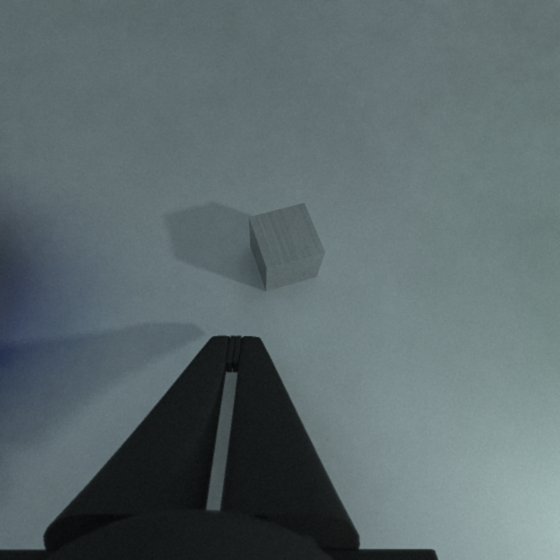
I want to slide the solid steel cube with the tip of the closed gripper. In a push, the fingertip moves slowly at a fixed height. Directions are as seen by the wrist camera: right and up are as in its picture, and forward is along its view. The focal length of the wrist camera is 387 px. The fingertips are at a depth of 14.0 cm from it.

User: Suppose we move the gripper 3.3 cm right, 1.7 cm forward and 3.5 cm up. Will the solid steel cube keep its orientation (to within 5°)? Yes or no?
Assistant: No
